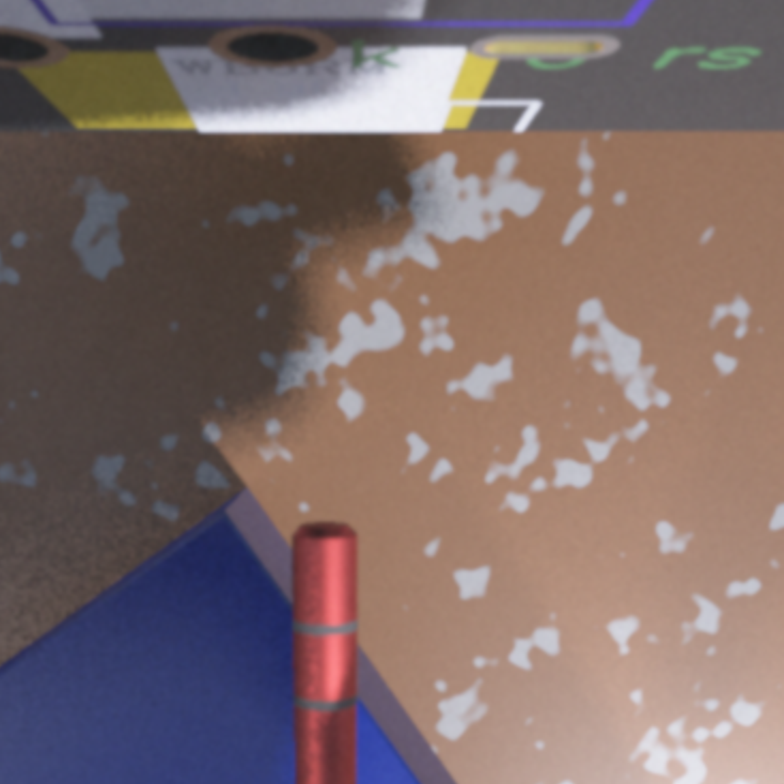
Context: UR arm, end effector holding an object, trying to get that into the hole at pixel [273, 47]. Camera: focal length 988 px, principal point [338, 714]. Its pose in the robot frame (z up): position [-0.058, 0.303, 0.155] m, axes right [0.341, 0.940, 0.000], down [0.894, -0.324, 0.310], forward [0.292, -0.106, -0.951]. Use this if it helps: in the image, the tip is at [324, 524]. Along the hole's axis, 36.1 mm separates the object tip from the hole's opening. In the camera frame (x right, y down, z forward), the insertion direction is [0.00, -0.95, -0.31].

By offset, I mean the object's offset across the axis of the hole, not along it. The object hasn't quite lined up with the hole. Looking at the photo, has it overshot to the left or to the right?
It has overshot to the right.
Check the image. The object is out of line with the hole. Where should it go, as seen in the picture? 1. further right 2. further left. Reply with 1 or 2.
2
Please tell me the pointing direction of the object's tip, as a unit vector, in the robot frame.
[-0.94, 0.34, 0.00]
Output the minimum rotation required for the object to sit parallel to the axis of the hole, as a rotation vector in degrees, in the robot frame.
[0, 0, 0]
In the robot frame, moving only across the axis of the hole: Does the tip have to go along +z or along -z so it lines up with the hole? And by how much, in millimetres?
9.5 mm +z
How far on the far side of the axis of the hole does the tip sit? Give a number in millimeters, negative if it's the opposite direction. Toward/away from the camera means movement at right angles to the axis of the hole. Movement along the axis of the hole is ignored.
9.4
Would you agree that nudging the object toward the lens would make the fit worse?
No
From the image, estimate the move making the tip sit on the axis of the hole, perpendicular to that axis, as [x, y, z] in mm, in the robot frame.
[-1.2, -3.3, 9.5]
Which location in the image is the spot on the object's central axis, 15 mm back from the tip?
[325, 677]
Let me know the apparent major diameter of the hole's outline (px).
92
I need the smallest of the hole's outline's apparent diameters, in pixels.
31
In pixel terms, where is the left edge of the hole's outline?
[226, 46]
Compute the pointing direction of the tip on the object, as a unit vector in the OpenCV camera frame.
[0.00, -0.95, -0.31]
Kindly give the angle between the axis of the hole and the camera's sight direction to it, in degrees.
74
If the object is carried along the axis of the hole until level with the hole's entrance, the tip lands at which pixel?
[322, 85]
